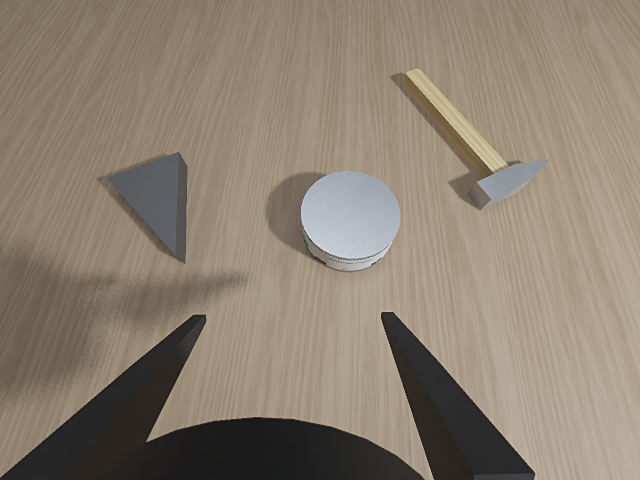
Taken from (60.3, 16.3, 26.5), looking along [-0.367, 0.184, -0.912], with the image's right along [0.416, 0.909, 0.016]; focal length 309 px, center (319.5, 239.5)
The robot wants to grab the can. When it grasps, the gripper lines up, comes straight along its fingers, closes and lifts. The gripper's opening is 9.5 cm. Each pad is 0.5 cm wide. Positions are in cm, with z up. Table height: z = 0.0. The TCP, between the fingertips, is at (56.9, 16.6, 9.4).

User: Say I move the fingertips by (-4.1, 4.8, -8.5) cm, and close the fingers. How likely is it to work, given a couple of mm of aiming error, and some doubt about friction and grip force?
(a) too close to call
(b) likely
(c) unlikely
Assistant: c

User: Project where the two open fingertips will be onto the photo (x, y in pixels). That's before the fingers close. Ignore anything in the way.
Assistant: (278, 268) and (387, 267)

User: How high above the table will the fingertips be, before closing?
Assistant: 0.9 cm

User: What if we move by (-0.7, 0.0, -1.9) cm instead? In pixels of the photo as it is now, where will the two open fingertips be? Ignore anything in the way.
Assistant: (212, 312) and (369, 310)

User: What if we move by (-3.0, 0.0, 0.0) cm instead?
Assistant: (191, 268) and (355, 266)

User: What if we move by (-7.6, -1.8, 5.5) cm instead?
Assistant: (82, 158) and (290, 157)

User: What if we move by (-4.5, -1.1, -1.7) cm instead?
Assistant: (178, 264) and (327, 263)

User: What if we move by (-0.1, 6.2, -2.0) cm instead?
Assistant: (310, 281) and (458, 279)

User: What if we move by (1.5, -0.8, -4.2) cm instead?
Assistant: (221, 355) and (369, 353)

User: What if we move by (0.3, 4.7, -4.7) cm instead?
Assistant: (293, 305) and (427, 303)

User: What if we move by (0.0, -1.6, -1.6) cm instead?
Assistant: (188, 334) and (351, 331)
